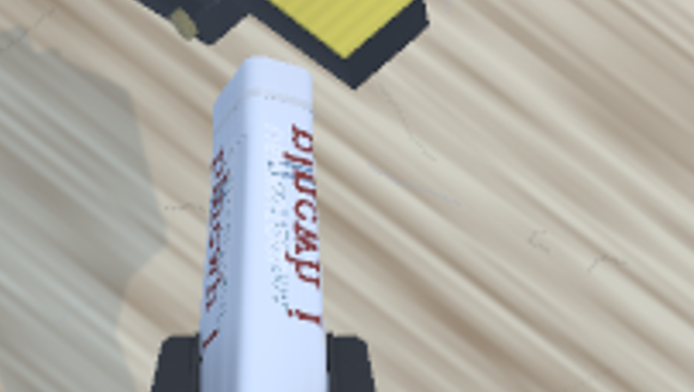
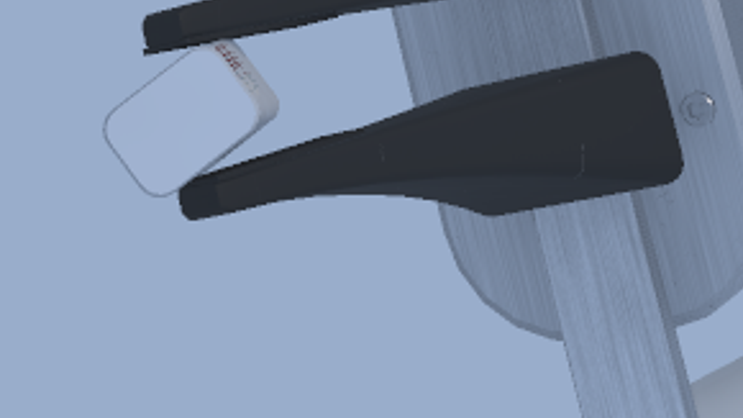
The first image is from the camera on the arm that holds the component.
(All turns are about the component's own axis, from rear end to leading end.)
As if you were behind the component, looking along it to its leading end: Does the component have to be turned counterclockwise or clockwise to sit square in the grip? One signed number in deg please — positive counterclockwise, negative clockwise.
25

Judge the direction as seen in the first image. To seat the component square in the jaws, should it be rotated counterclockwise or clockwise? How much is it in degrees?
Counterclockwise, 25°
